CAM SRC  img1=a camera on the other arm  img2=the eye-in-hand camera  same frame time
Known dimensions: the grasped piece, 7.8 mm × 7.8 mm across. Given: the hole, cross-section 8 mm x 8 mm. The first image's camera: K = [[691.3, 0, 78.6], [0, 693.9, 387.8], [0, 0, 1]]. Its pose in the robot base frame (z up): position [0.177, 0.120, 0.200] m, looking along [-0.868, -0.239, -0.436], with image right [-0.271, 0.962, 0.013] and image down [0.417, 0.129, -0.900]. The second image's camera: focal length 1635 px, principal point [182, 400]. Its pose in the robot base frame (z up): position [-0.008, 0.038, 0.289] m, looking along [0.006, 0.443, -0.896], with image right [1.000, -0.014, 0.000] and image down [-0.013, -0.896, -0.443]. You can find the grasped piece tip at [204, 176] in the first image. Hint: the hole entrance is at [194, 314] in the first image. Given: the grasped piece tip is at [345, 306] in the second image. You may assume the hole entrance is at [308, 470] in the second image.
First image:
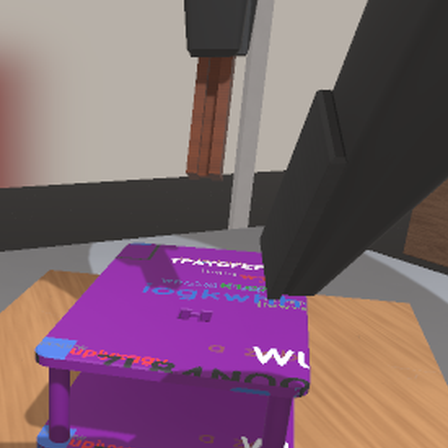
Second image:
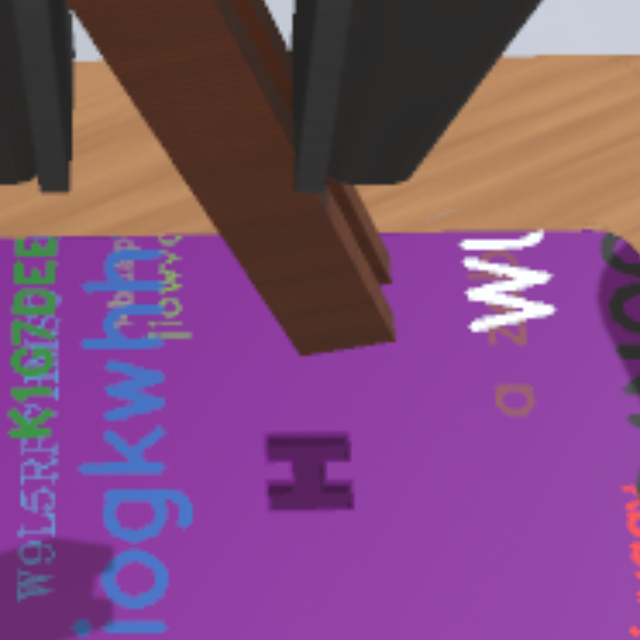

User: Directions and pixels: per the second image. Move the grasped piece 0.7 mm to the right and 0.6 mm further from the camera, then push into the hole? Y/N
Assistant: No. That move goes the wrong way. Swing the grasped piece's top 19 deg to the right and 5 deg further from the camera, pivoting on its lower end. Move the grasped piece 0.7 mm to the left and 0.6 mm further from the camera. Then guide it straight in.
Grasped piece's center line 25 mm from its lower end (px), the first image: [216, 66]
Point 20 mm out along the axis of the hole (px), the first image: [201, 237]
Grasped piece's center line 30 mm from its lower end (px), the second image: [227, 99]
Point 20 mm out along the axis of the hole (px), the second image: [323, 380]
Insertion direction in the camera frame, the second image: [0.00, 0.44, 0.90]
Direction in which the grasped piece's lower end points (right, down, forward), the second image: [0.34, 0.40, 0.85]
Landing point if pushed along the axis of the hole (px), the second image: [314, 477]
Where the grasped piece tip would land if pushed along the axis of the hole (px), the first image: [191, 315]
